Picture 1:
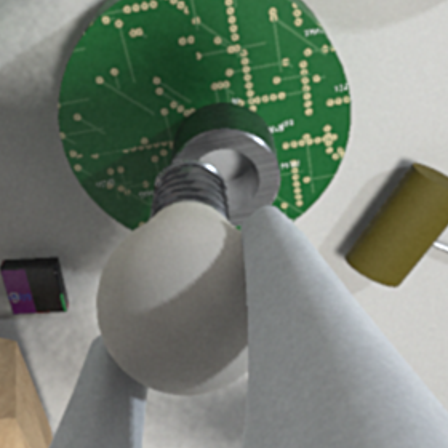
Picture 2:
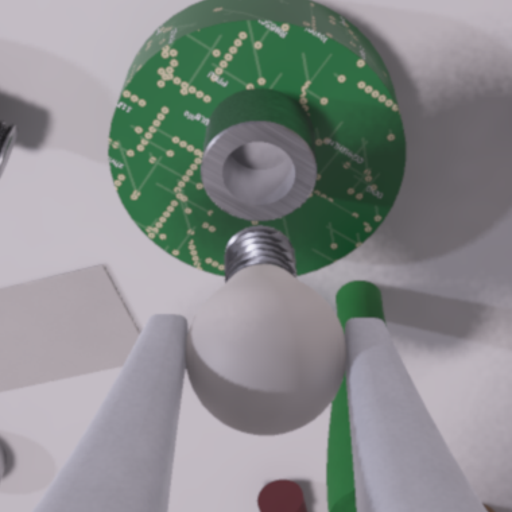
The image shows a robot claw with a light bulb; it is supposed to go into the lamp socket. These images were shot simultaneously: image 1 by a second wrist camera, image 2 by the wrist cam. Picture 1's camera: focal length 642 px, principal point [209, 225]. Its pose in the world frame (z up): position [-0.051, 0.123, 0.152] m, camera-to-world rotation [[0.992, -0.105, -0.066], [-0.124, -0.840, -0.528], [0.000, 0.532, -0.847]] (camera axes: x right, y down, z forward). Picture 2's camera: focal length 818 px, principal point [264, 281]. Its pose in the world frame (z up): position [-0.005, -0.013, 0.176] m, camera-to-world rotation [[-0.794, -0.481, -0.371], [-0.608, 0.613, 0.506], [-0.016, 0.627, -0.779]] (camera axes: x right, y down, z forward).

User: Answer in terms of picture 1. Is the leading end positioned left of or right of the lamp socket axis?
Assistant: left

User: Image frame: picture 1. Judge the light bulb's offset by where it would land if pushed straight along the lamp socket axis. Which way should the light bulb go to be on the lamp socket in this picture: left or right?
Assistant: right

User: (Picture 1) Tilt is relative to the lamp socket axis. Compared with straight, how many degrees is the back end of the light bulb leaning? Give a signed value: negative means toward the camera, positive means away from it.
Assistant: +5°

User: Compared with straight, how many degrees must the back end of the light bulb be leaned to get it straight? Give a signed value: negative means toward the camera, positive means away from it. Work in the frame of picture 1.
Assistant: -5°

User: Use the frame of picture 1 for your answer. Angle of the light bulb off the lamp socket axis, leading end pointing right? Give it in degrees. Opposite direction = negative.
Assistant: 0

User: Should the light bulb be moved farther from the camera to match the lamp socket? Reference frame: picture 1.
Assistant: Yes
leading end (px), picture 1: [190, 189]
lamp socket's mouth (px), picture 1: [224, 181]
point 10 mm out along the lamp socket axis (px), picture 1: [225, 205]
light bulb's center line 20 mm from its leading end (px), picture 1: [188, 258]
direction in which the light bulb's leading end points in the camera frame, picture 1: [-0.01, -0.60, 0.80]
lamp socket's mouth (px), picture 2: [258, 174]
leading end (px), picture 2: [259, 254]
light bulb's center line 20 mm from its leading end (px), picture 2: [263, 316]
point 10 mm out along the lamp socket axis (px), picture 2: [257, 201]
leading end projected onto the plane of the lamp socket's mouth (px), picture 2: [260, 211]
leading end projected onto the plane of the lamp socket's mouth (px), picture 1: [192, 154]
